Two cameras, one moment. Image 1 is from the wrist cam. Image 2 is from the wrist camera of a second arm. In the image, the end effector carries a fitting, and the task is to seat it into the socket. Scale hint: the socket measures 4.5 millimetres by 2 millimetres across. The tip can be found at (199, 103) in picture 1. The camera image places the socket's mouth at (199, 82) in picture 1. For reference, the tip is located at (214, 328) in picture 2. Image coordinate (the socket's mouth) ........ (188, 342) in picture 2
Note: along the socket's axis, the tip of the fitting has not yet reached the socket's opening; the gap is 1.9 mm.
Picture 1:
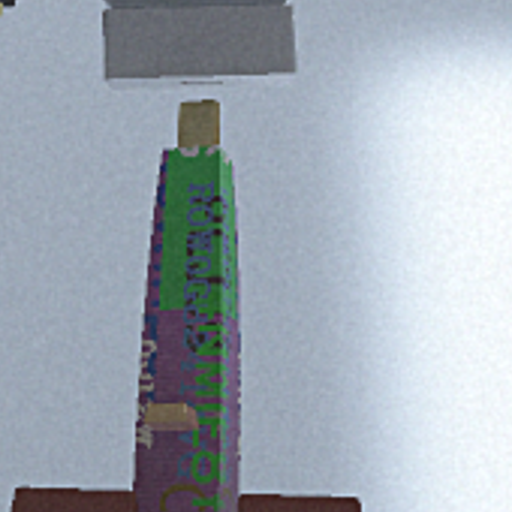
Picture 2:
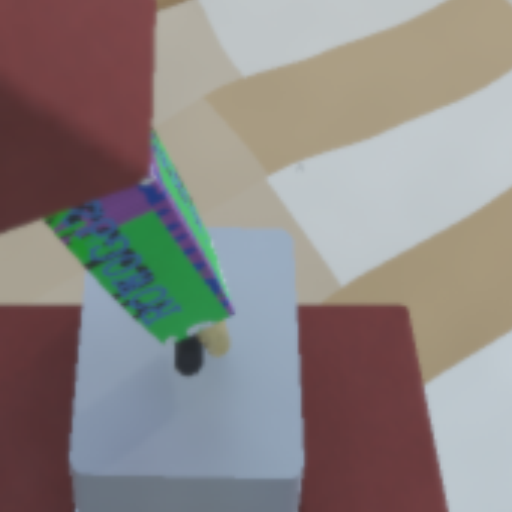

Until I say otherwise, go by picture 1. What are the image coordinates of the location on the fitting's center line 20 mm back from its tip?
(192, 312)
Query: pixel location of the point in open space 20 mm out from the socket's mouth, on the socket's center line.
(205, 298)
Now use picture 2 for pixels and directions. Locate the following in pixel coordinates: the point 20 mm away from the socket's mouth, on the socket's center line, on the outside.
(189, 170)
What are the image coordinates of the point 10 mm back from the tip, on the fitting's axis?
(165, 259)
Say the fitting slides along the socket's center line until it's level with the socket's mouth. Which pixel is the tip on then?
(214, 343)
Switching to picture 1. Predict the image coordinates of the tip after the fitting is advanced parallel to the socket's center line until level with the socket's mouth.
(199, 83)
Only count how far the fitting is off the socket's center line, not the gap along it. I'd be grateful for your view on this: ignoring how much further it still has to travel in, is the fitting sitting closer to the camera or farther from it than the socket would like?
farther
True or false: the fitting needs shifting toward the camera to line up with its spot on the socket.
True
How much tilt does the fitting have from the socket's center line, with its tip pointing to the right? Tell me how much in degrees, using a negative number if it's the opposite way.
3
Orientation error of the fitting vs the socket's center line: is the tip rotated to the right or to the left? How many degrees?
right, 3°
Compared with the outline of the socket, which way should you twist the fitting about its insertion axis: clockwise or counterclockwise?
Twist it clockwise.
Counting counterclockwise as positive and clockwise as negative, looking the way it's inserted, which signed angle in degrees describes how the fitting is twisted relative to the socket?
17°
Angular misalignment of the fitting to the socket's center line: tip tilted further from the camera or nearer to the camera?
further
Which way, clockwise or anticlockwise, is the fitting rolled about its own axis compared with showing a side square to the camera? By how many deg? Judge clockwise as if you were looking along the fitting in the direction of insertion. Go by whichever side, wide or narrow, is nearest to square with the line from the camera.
Hard to tell from this view: probably between 1° clockwise and 33° anticlockwise. I'd look again from closer, or from another side.
